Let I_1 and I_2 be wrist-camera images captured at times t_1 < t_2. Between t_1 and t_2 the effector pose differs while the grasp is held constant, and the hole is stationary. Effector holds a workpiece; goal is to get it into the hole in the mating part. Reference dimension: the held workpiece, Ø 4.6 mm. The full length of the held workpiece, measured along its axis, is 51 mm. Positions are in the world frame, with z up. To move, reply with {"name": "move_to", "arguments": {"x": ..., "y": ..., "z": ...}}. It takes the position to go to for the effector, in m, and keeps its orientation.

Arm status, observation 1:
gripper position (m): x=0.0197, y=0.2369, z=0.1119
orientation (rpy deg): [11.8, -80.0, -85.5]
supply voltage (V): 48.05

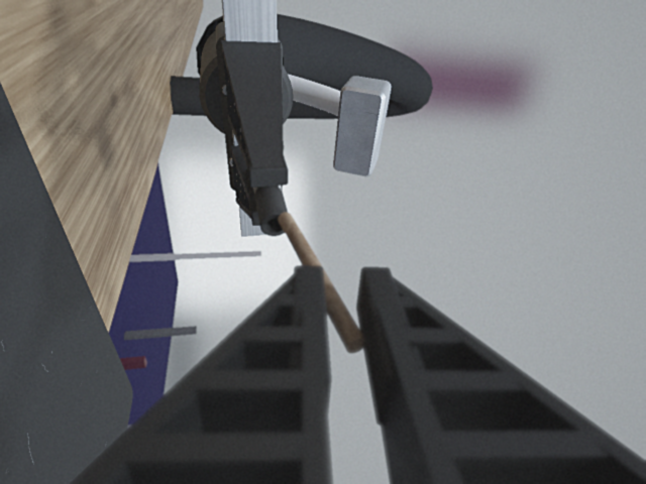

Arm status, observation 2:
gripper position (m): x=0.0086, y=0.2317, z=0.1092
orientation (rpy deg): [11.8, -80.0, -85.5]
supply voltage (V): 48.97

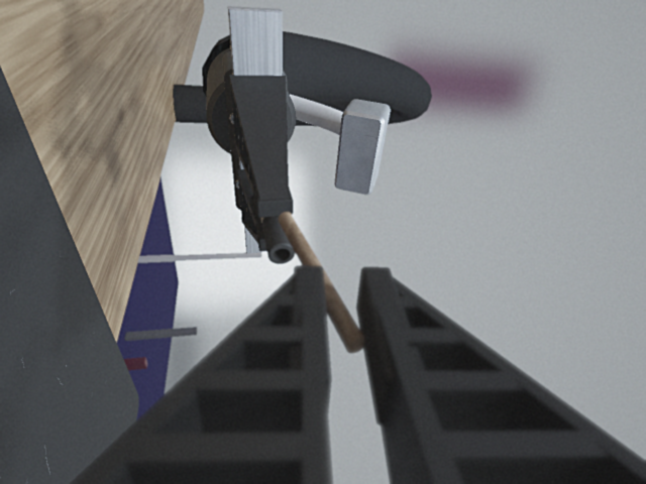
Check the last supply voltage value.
48.97 V
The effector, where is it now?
x=0.0086, y=0.2317, z=0.1092
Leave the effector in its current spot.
{"name": "move_to", "arguments": {"x": 0.0086, "y": 0.2317, "z": 0.1092}}
